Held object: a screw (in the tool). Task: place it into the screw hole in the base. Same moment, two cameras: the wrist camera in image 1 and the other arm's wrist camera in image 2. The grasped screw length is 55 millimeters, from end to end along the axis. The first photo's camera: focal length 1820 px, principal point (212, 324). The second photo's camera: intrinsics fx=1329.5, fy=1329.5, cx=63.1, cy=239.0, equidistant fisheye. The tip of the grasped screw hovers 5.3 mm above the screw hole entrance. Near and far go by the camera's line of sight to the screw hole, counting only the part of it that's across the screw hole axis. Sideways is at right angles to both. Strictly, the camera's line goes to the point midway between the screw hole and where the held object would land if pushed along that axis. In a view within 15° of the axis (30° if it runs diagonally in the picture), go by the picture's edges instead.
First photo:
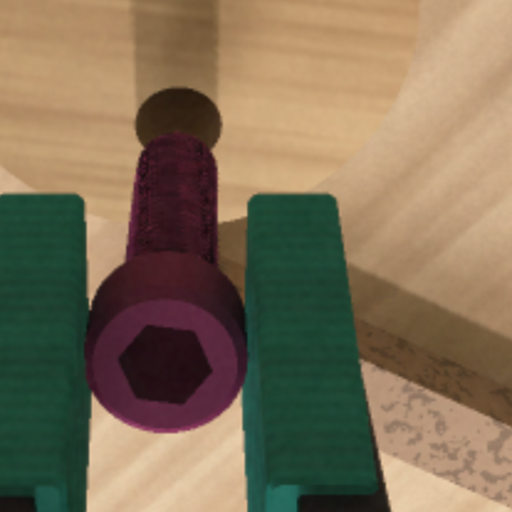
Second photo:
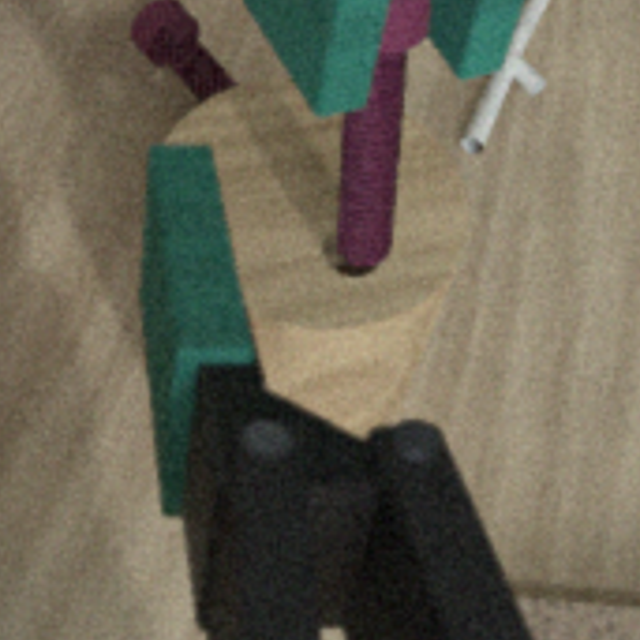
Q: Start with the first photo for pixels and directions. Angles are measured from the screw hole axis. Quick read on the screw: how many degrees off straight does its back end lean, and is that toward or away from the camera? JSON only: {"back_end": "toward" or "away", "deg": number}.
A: {"back_end": "toward", "deg": 12}
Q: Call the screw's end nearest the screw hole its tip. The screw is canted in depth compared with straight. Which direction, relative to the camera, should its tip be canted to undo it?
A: Toward the camera
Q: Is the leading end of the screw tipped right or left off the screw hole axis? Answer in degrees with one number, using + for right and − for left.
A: 1
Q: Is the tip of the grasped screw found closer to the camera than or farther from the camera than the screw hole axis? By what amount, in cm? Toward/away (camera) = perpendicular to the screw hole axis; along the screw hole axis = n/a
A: Farther, 0.30 cm
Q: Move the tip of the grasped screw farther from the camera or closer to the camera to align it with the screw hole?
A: Closer
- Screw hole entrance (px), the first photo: (178, 125)
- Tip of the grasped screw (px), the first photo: (177, 169)
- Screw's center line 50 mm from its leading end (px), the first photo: (166, 344)
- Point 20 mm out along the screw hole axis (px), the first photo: (179, 214)
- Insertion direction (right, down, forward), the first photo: [-0.02, -0.59, 0.80]
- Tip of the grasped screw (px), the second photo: (363, 247)
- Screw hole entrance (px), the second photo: (351, 252)
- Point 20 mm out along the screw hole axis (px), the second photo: (371, 179)
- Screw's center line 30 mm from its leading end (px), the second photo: (373, 106)
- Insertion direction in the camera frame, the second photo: [0.01, 0.60, 0.80]
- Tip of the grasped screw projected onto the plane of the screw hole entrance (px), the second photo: (358, 266)
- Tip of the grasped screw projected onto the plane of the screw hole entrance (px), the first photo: (176, 146)
